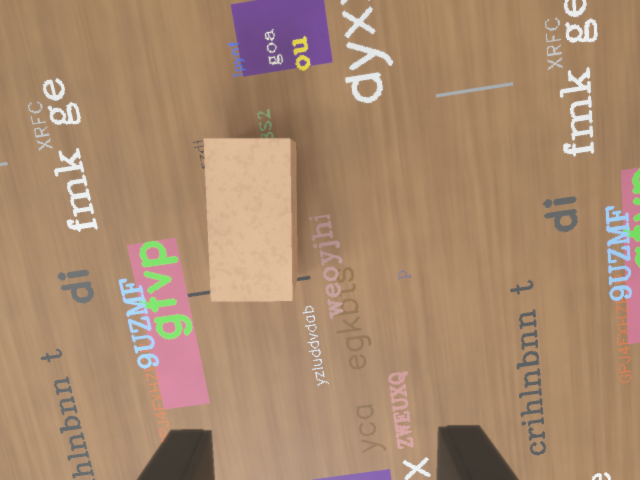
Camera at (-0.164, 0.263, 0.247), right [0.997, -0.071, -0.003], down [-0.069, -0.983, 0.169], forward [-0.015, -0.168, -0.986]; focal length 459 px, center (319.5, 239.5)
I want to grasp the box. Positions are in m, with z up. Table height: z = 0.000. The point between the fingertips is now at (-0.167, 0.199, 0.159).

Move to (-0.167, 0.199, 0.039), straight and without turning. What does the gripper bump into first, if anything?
The box

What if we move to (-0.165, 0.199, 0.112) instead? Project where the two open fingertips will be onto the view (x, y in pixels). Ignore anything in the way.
(257, 370) and (407, 367)

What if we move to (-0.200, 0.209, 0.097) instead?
(158, 329) and (296, 327)

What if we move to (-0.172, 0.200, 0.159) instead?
(192, 466) and (414, 462)

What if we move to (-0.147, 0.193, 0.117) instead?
(315, 392) and (470, 389)

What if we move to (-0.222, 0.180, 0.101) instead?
(101, 416) and (237, 414)

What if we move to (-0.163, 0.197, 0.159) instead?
(236, 478) and (456, 475)

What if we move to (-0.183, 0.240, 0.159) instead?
(111, 289) and (348, 285)

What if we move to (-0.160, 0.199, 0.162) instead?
(245, 478) and (474, 475)
